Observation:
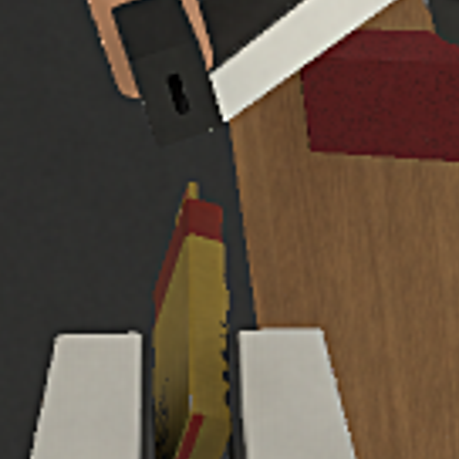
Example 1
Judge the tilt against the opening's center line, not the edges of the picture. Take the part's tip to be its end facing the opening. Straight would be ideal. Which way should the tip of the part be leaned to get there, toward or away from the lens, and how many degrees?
Toward the lens, 10°
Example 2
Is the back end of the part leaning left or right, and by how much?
Left, 8°
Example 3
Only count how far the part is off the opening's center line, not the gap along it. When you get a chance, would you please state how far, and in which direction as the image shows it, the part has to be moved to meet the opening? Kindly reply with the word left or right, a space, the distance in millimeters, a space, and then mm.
right 2.5 mm
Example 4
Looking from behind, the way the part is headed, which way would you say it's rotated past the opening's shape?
Clockwise.
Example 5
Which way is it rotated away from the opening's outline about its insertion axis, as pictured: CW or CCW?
CW
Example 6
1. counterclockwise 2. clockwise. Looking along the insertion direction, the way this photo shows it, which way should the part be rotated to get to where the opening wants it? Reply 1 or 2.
1
